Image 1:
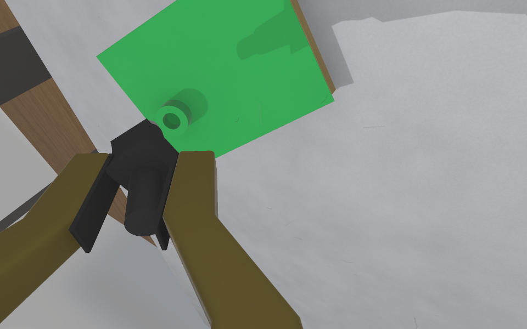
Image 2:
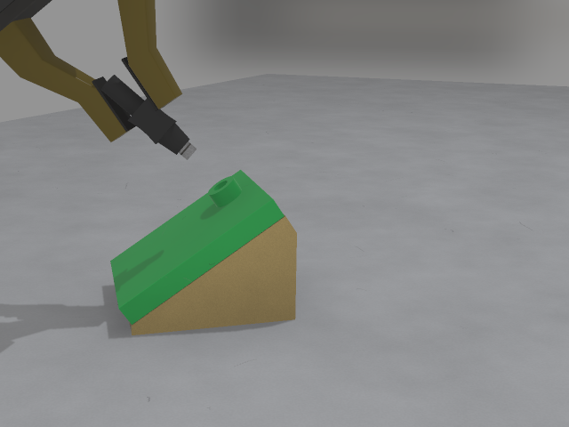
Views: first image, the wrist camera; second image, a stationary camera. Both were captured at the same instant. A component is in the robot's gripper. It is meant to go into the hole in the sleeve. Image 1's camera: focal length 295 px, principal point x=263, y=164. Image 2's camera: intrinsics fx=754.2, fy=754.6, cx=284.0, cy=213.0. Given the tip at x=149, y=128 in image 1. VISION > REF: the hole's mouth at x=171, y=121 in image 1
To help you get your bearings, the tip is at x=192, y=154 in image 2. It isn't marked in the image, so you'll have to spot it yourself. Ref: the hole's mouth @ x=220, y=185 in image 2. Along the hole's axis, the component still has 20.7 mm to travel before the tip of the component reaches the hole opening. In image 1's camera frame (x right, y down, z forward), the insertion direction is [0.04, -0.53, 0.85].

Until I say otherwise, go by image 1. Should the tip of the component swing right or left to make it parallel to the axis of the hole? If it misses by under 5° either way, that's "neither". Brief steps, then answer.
Tip at x=149, y=128
30 mm back along its center line: x=146, y=179
If it were straight, that would be at x=107, y=175
The difference has a component of 34.7 px right
At about 3.62 px/mm, that's 34.7 / 3.62 = 9.6 mm
Its tail end leans asin(9.6 / 30) = 19° that way, so its tip points left
=> right
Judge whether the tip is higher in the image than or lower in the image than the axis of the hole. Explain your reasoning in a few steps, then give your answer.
Tip at x=149, y=128, hole at x=171, y=121
Gap along the axis ≈ 20.7 mm
Pushed straight in, it lands at x=168, y=107
Its miss has a component of 14.5 px toward the top of the picture
Scale that way ≈ 2.27 px/mm
Offset = 14.5 / 2.27 = 6.4 mm
=> higher
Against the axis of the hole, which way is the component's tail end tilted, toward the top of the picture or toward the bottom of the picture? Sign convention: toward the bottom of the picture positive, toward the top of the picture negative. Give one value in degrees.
4
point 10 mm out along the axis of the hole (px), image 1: x=163, y=131
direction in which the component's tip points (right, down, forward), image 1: [-0.28, -0.56, 0.78]
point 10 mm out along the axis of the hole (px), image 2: x=208, y=168
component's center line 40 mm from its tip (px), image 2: x=120, y=93
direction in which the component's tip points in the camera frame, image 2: [0.75, 0.64, 0.16]
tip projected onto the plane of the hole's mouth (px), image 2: x=218, y=191
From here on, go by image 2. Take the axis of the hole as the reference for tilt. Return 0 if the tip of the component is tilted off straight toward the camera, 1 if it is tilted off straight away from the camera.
0
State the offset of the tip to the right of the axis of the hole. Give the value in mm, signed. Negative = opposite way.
-2.5
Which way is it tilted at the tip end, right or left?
right
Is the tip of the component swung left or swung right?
It's swung right.
